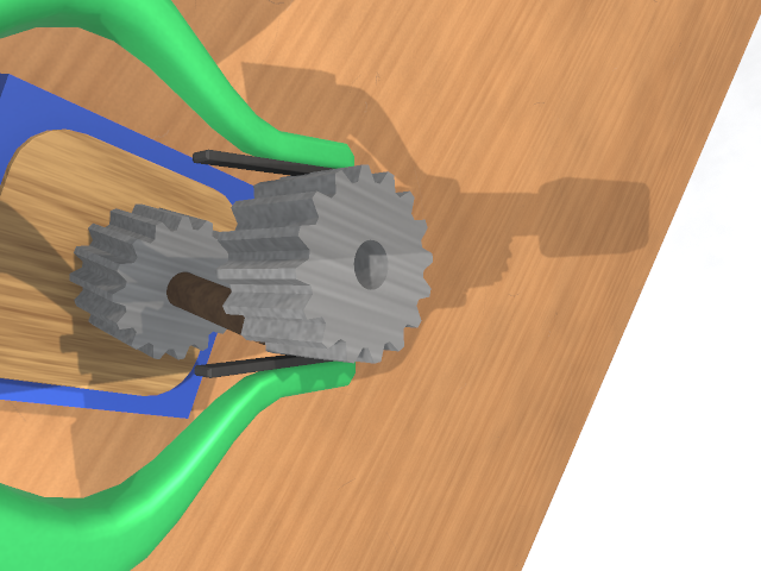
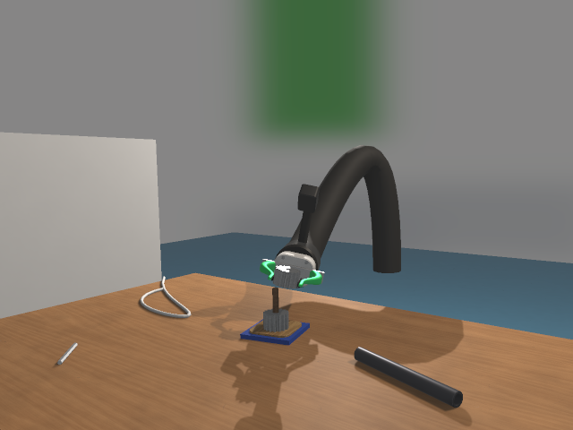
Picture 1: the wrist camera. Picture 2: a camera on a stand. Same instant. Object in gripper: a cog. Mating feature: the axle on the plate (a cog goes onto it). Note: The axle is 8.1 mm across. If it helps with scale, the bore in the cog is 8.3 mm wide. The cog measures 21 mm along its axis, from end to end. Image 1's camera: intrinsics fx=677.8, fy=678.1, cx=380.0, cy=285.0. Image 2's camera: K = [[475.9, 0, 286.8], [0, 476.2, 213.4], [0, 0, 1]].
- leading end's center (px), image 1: [290, 266]
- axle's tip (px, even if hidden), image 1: [271, 325]
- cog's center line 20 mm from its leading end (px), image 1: [367, 265]
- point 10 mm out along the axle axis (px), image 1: [304, 339]
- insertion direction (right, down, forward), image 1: [-0.73, -0.22, 0.65]
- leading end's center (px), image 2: [285, 284]
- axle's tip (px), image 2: [275, 287]
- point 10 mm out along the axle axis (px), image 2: [275, 280]
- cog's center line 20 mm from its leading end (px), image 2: [288, 270]
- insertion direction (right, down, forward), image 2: [0.02, 1.00, 0.09]
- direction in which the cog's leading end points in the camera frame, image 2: [-0.19, 0.98, 0.11]
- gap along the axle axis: 4 mm
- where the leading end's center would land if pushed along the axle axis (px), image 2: [285, 287]
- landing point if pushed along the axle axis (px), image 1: [276, 262]
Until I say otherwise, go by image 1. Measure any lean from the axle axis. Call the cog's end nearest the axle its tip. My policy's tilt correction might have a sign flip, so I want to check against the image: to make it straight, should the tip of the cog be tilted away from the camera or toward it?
The tip should be tilted toward the camera.
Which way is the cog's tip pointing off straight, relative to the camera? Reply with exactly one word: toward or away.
away
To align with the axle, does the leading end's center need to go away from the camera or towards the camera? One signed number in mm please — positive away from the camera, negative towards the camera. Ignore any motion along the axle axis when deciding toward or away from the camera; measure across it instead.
+4
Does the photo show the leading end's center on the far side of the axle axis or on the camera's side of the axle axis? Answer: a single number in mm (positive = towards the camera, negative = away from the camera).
+4
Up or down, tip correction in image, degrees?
Up 11°
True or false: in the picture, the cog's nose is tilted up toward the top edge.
False
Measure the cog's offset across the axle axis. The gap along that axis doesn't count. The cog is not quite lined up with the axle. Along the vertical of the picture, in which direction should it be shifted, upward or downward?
Downward
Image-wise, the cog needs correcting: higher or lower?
Lower
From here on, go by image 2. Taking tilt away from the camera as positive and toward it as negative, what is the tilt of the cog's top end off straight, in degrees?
-2°
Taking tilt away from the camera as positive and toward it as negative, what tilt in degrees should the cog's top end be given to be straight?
+2°
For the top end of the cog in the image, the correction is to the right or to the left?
left
